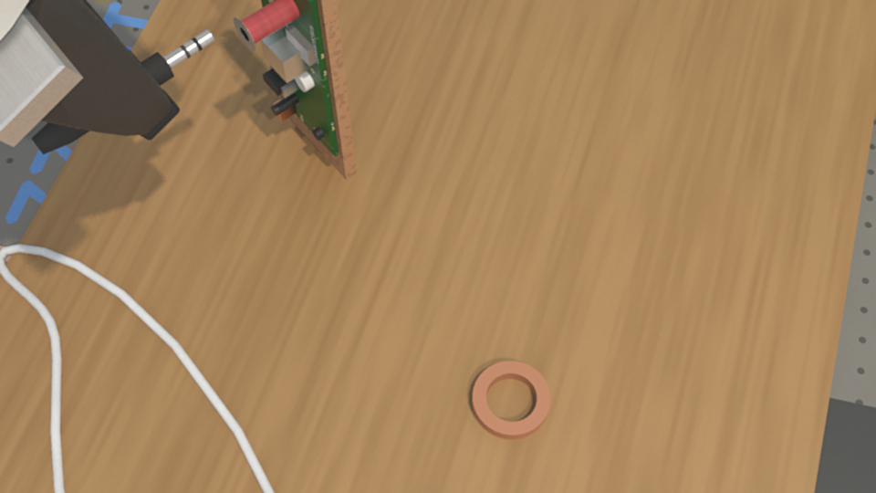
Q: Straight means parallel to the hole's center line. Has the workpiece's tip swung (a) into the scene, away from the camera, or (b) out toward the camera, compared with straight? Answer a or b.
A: b

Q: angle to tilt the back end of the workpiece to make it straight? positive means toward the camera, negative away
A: +2.3°

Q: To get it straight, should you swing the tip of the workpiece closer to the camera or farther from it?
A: farther

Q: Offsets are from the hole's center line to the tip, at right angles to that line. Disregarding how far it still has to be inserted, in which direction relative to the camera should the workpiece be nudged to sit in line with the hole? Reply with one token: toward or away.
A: away

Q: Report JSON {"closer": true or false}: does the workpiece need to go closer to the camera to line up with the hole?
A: {"closer": false}

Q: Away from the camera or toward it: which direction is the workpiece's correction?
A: Away from the camera.

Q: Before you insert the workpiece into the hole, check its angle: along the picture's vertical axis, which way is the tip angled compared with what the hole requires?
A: Up

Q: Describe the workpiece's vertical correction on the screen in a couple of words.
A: Move it down
